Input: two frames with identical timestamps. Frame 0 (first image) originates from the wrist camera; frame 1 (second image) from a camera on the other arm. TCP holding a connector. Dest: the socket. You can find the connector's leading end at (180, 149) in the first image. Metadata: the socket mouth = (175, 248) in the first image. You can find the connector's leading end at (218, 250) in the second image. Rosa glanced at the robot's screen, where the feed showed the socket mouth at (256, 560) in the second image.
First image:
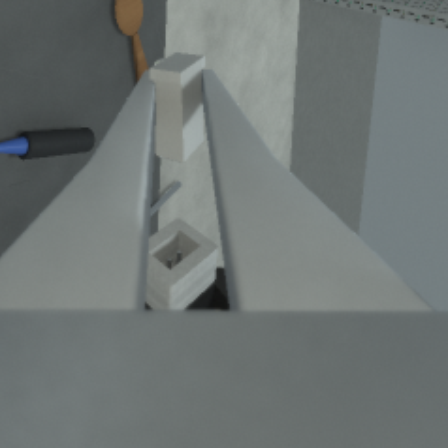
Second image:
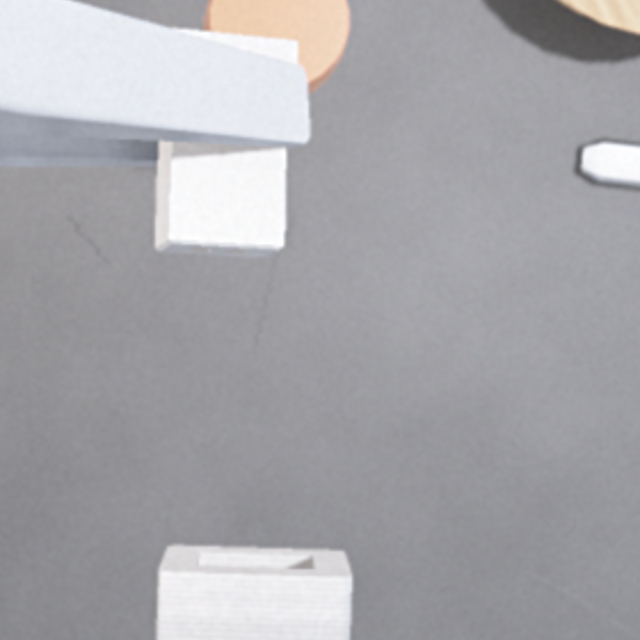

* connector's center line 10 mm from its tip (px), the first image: (179, 96)
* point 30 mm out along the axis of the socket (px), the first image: (185, 110)
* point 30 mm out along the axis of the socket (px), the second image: (269, 186)
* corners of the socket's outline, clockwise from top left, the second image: (199, 552), (312, 555), (315, 569), (196, 565)
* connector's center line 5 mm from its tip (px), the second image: (220, 187)
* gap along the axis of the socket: 25 mm
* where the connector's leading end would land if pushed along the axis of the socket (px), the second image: (207, 565)
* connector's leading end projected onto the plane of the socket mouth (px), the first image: (172, 266)
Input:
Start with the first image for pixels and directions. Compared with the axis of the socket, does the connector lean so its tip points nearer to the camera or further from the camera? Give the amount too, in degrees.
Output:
3° nearer
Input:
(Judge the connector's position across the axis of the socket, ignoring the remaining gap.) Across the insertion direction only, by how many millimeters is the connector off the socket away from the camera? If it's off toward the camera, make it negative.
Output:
-5 mm
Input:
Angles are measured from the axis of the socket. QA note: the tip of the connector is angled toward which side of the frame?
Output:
Right
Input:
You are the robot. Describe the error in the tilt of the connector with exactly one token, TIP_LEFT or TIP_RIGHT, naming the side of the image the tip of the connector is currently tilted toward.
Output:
TIP_RIGHT
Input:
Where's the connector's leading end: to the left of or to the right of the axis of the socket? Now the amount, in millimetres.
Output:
0 mm
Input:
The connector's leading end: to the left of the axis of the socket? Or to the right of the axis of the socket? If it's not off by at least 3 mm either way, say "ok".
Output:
ok
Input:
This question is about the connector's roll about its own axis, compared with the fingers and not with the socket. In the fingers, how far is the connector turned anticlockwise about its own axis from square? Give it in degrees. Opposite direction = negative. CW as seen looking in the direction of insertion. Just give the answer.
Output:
-26
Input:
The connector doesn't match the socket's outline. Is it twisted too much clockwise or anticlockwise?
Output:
anticlockwise
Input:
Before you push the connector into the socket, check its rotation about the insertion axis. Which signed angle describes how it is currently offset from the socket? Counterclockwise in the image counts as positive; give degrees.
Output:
+16°
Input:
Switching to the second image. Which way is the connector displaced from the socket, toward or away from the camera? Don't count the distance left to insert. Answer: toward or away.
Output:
toward
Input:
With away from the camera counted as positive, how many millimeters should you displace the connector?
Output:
3 mm
